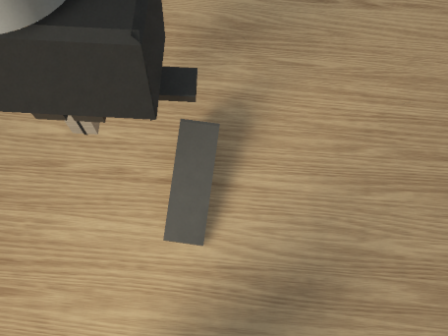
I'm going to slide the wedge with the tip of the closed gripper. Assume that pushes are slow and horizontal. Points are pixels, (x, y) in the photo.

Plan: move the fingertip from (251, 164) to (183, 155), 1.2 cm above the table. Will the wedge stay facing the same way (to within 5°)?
No.

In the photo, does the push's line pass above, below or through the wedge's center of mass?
Above it

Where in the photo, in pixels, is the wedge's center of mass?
(194, 169)

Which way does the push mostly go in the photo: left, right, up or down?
left
